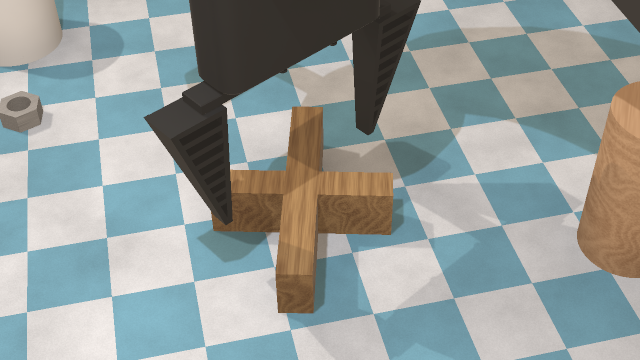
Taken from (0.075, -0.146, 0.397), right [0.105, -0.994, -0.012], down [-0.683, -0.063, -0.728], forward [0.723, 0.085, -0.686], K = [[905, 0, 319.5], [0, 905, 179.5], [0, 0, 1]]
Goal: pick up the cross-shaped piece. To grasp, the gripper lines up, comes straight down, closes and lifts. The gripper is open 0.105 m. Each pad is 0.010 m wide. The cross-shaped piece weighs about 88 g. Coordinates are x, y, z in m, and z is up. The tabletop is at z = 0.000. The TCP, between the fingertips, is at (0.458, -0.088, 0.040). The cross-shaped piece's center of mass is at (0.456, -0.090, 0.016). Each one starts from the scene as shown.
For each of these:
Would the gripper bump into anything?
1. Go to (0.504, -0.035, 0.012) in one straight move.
Yes
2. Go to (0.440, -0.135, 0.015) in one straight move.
Yes
